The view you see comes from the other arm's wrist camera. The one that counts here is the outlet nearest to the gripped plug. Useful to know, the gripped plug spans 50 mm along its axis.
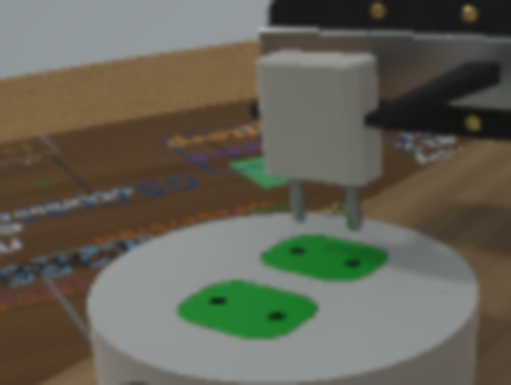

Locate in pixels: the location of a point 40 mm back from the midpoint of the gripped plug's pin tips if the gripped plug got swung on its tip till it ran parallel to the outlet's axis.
[324, 91]
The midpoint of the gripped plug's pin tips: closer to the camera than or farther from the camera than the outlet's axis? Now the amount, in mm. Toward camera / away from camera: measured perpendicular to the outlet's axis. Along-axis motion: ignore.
Unclear from this view: somewhere between 2.0 mm farther and 13.0 mm farther. I'd look again from closer, or from another side.
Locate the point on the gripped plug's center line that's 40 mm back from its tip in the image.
[317, 91]
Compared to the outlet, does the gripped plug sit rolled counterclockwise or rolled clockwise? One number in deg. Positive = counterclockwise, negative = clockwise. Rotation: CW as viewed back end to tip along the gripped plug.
0
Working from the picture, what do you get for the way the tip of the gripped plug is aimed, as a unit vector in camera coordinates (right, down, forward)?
[0.06, 0.93, 0.36]
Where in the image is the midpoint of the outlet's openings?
[324, 257]
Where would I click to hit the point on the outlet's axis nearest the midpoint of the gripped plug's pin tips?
[323, 230]
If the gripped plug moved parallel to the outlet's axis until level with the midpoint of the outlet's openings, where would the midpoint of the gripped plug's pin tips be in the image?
[327, 250]
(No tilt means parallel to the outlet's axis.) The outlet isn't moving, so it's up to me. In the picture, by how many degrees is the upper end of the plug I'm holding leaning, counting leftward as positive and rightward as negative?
3°
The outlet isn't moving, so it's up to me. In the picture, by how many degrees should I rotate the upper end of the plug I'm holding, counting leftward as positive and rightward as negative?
-3°
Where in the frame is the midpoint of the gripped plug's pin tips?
[326, 224]
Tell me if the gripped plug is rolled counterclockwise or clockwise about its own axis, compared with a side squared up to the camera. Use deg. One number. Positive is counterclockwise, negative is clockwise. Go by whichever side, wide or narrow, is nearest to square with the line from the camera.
-33
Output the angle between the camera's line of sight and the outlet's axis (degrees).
67°
